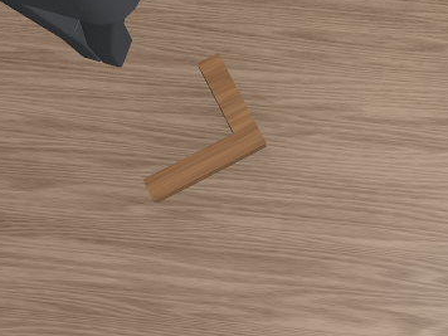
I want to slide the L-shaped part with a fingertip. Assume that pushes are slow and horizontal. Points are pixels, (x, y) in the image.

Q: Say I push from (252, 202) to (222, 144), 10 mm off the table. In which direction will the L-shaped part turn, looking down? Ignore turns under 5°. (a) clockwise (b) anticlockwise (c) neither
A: c
